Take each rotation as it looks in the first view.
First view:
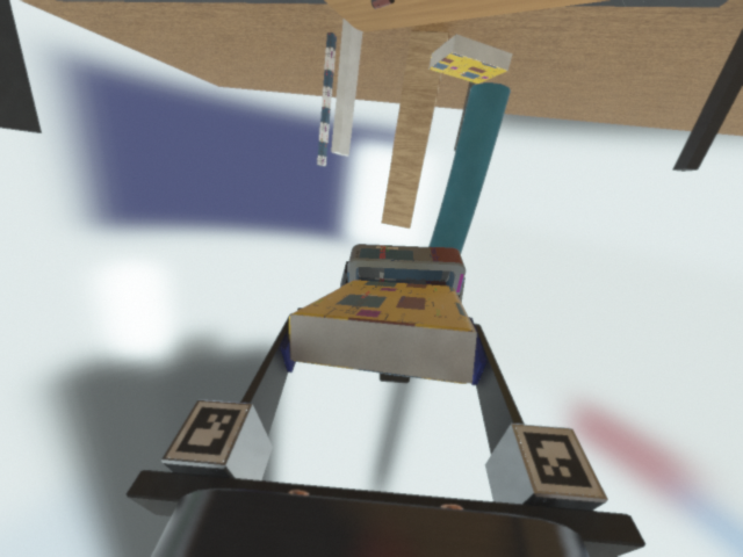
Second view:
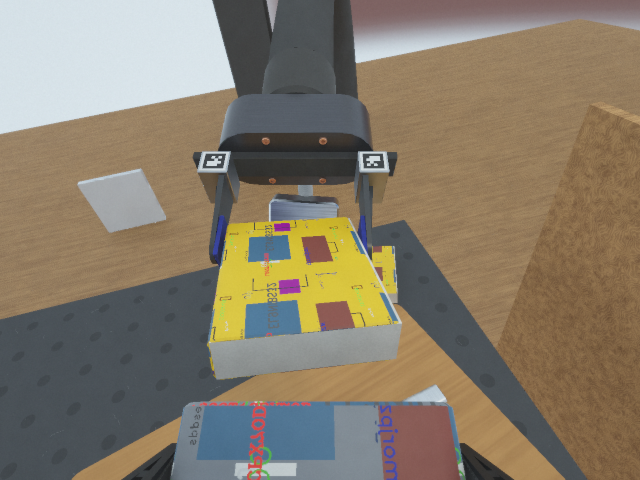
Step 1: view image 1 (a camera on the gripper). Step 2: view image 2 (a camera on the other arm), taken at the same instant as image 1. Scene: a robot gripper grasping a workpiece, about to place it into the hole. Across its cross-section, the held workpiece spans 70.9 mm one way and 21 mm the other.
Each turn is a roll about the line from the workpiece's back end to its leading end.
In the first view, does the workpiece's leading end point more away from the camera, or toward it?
away
